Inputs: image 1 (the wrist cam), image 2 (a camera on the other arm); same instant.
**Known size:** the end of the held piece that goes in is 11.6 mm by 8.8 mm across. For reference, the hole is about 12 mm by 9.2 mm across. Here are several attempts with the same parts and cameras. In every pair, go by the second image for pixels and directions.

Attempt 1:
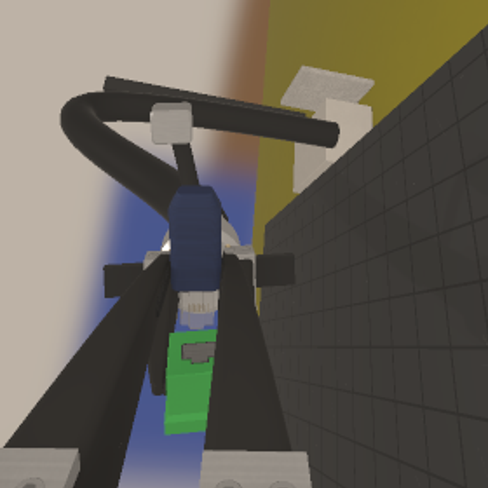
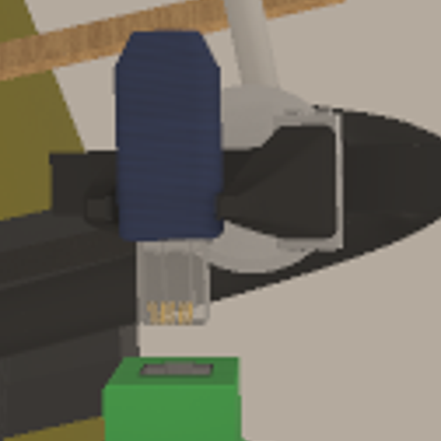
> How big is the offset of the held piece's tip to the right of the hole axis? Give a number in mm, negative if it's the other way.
-0.2
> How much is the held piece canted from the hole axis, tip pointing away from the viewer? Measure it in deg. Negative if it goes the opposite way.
-0.2
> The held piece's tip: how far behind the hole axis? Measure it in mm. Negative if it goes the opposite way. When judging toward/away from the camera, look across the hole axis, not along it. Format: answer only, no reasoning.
-4.5
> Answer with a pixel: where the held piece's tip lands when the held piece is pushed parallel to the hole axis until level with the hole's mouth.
[175, 376]
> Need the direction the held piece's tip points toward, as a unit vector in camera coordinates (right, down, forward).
[0.02, 1.00, 0.06]

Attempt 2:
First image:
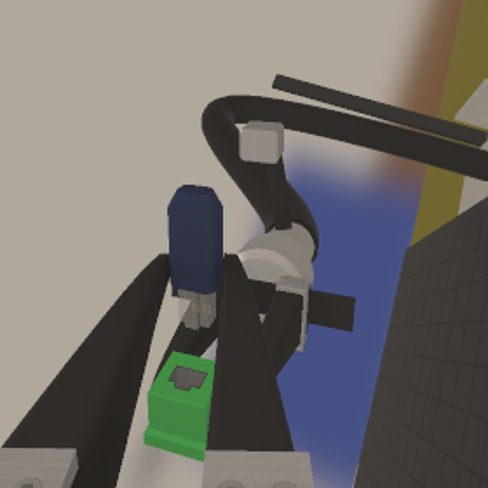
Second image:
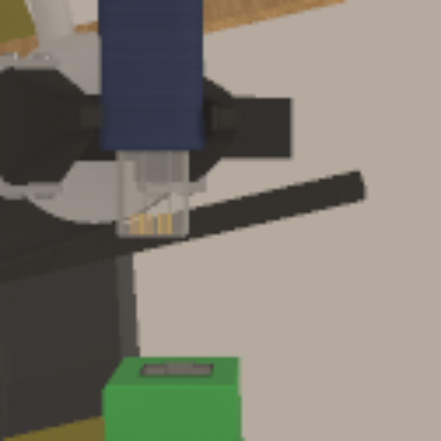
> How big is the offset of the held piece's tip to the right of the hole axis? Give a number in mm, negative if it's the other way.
-3.9
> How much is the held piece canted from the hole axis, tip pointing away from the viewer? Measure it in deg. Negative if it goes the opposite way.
0.0
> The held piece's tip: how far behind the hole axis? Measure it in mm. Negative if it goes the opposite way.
-1.3
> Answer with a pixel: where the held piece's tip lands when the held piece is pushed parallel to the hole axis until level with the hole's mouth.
[154, 372]
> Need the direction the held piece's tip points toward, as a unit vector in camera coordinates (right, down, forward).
[0.00, 1.00, 0.06]

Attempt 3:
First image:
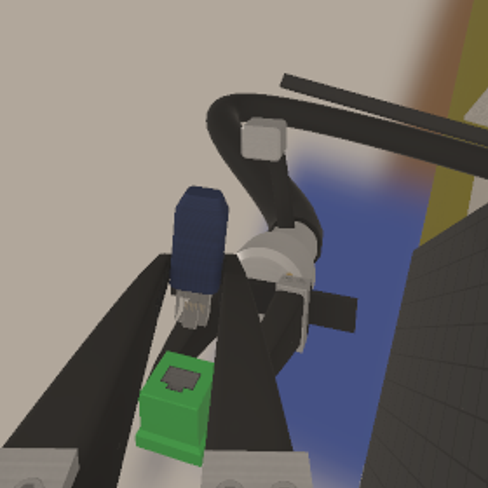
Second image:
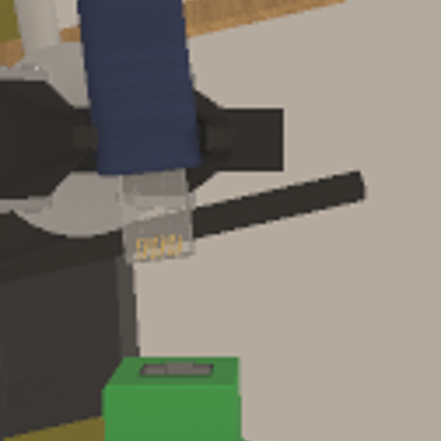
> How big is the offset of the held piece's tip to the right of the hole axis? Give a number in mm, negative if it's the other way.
-2.8
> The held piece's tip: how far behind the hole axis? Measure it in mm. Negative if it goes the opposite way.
-6.0
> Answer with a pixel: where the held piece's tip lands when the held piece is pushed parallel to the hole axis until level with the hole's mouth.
[160, 378]
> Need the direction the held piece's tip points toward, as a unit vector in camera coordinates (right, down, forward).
[0.11, 0.99, 0.06]

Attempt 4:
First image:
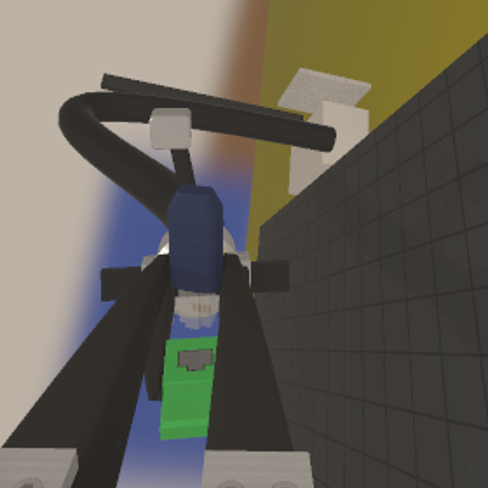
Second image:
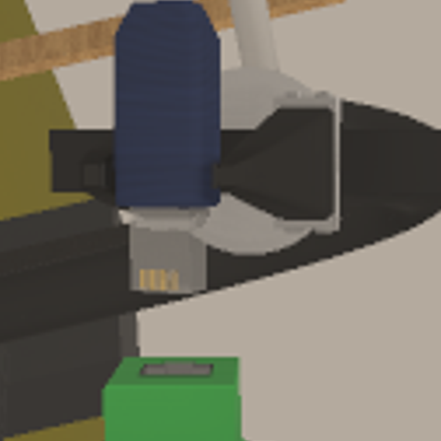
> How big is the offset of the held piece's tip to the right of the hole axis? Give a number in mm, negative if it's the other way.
-1.3
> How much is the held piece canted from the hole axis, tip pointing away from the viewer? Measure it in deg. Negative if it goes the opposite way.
0.1
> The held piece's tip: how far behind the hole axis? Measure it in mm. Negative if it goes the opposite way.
-1.9
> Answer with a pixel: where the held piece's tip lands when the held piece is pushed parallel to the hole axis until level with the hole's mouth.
[169, 372]
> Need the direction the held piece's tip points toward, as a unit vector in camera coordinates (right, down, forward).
[0.00, 1.00, 0.06]

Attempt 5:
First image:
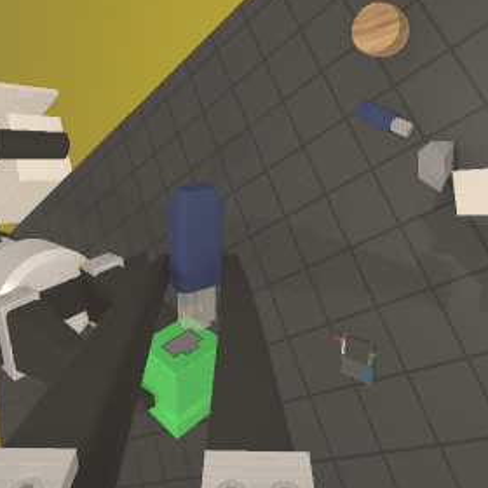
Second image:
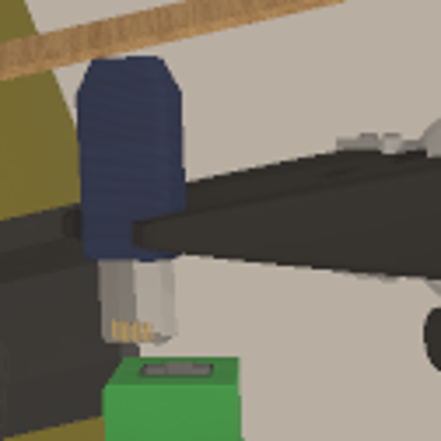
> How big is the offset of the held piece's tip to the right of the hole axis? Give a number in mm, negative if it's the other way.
-6.5
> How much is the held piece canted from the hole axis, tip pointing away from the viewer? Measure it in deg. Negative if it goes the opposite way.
0.8
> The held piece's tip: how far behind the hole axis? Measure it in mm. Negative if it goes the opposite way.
0.9
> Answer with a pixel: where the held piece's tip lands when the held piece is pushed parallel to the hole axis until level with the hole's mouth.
[140, 369]
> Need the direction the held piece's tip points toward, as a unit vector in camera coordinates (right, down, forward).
[0.03, 1.00, 0.08]
